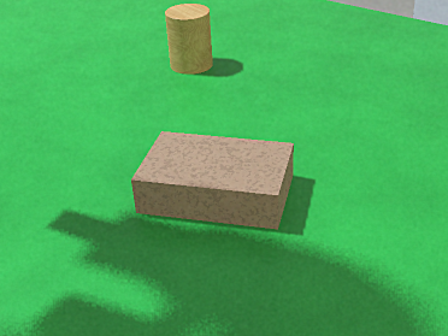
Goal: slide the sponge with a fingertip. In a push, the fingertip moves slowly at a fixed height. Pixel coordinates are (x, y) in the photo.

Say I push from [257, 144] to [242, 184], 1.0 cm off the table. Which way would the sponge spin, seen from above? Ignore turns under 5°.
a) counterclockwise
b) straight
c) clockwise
c
